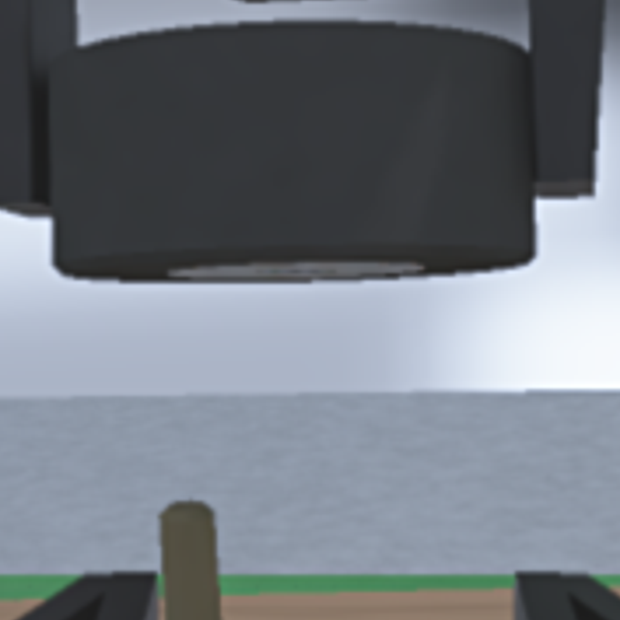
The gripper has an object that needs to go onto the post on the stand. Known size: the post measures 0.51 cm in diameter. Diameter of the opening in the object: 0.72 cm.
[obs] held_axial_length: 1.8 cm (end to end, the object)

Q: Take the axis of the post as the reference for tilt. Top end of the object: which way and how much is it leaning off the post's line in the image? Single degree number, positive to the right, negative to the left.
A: 2°
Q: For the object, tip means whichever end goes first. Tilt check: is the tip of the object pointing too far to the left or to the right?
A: left
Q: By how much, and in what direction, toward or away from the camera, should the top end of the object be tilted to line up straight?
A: 12° toward the camera
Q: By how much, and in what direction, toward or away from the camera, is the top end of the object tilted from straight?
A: 12° away from the camera
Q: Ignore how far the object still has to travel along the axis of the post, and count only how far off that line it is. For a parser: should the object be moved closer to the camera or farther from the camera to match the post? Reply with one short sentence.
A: It should be moved farther from the camera.
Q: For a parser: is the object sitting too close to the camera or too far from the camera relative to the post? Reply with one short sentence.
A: It is too close to the camera.
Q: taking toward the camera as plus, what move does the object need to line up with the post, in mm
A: -2.2 mm
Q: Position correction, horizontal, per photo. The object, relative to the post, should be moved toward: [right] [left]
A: Left
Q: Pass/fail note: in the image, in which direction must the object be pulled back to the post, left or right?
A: Left
